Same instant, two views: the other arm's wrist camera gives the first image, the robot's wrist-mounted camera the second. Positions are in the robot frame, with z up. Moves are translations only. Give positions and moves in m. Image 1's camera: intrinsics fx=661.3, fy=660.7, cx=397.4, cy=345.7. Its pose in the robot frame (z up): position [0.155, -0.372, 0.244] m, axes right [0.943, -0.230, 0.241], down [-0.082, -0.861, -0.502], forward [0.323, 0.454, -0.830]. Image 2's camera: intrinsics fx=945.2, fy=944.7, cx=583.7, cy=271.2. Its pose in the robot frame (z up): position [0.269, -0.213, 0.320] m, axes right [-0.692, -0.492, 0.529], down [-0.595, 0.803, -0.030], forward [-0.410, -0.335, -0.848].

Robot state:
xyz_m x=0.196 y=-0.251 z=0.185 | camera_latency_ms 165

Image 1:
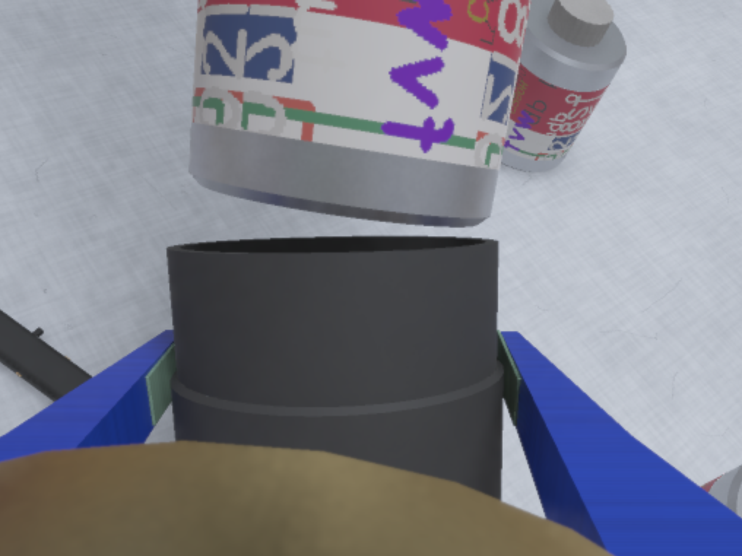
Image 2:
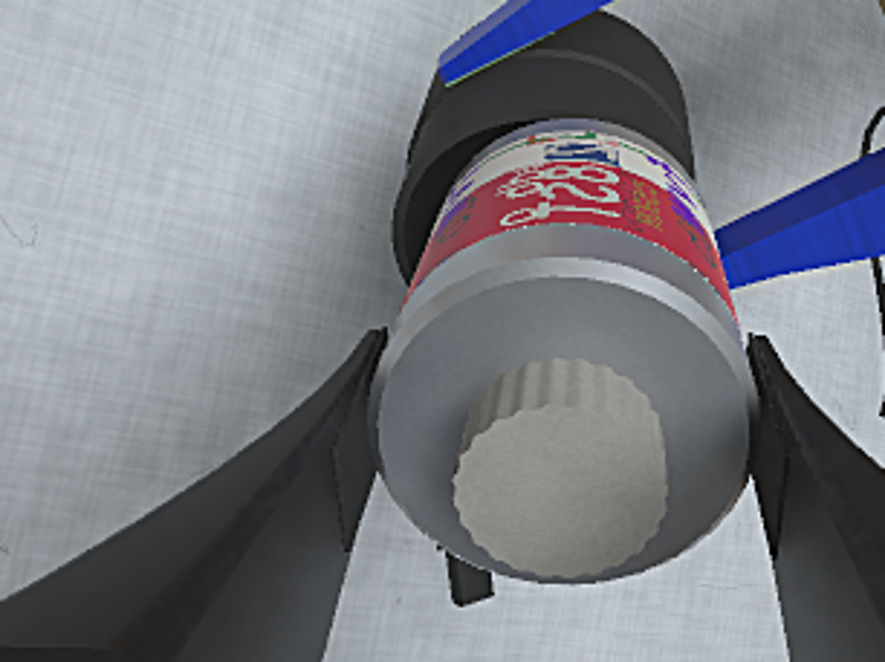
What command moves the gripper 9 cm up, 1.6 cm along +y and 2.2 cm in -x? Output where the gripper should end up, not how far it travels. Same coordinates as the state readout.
x=0.174 y=-0.235 z=0.275

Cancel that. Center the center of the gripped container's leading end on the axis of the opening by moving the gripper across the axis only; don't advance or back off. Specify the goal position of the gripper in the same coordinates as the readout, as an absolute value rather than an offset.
x=0.197 y=-0.245 z=0.178
